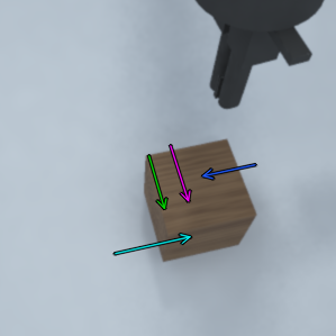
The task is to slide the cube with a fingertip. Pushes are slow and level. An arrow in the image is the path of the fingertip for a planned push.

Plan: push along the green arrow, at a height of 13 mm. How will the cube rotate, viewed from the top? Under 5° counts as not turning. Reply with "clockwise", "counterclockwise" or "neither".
counterclockwise
